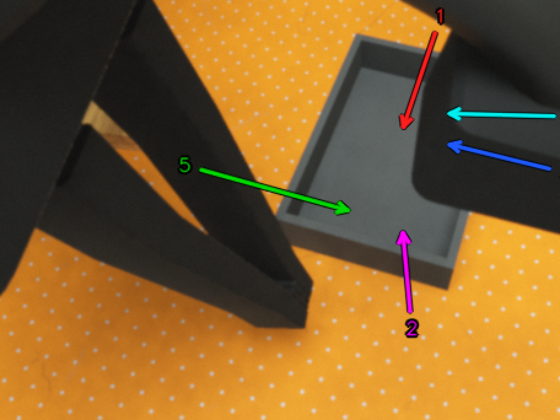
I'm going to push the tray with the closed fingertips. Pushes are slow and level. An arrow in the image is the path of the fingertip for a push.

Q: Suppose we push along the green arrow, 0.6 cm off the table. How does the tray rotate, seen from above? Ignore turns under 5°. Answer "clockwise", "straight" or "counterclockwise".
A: counterclockwise
